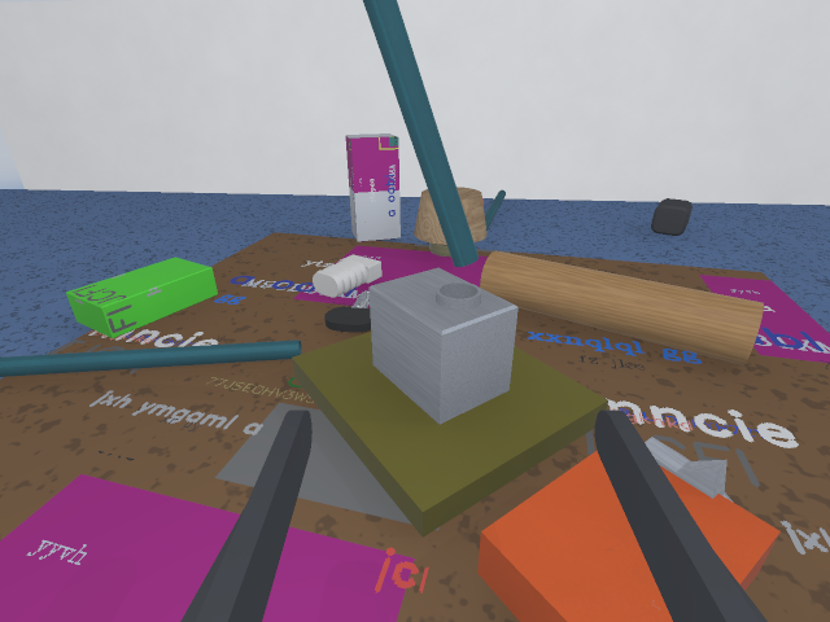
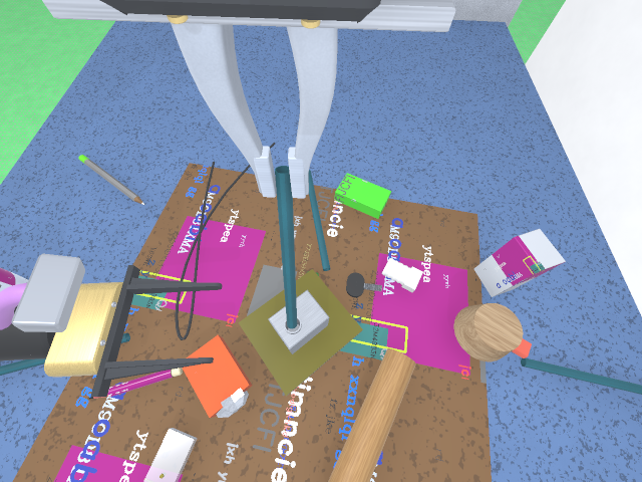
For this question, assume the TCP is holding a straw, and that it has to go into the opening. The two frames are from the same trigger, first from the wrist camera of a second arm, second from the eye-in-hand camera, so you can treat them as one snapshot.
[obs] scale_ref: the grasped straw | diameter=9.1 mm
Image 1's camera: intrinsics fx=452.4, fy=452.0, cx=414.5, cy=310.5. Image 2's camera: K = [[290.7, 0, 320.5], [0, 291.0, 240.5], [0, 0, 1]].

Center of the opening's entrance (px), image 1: (458, 290)
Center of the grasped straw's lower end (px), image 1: (466, 261)
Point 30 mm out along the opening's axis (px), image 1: (462, 208)
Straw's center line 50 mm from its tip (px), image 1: (418, 117)
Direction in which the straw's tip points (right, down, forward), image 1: [0.34, 0.86, 0.39]
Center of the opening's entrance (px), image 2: (292, 324)
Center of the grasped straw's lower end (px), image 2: (292, 324)
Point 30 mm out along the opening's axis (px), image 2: (290, 316)
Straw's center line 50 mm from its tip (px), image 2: (290, 289)
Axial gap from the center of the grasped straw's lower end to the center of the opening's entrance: 11.3 mm
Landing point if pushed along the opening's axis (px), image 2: (292, 326)
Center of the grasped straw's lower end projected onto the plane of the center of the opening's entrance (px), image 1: (464, 290)
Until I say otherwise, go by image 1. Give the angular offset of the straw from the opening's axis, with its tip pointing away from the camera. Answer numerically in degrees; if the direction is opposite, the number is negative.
-0.2
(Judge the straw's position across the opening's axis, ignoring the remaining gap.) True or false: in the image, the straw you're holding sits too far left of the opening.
False
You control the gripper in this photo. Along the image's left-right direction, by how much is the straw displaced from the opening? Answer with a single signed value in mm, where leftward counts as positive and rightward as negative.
-2.3 mm
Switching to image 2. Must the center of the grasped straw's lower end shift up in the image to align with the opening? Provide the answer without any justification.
Yes
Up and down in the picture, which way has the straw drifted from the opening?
Down
